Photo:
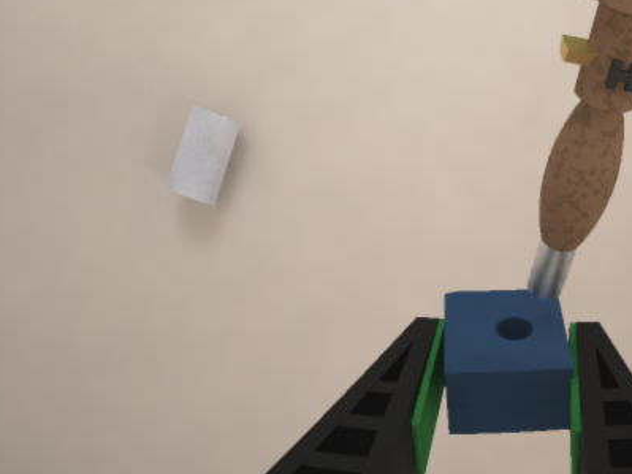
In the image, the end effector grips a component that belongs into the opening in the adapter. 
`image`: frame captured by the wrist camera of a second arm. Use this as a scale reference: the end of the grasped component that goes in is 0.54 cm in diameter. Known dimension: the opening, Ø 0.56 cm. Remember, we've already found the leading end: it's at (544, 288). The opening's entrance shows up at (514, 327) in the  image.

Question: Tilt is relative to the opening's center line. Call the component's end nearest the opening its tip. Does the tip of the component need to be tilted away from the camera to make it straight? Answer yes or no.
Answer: no
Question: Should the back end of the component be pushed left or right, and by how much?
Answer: Left, 13°
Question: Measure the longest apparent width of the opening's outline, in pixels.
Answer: 37 px
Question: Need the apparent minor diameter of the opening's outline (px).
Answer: 23 px
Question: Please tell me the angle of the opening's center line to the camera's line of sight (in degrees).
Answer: 50 degrees
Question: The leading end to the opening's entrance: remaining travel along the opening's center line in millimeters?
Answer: 7 mm
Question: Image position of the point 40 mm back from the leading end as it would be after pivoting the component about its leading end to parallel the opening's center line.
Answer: (551, 34)
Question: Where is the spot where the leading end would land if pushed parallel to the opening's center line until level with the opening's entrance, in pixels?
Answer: (542, 323)
